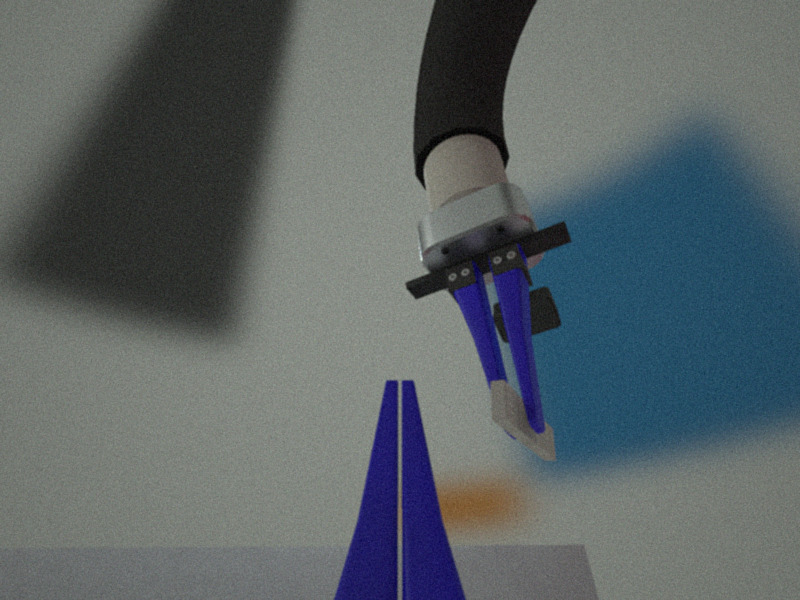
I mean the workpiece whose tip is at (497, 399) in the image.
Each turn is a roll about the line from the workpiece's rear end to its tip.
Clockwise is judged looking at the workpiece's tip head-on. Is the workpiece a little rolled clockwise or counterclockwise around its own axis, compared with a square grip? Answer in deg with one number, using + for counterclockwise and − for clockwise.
-10
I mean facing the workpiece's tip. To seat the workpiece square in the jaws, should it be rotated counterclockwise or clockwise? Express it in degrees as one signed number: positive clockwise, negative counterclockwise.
-10
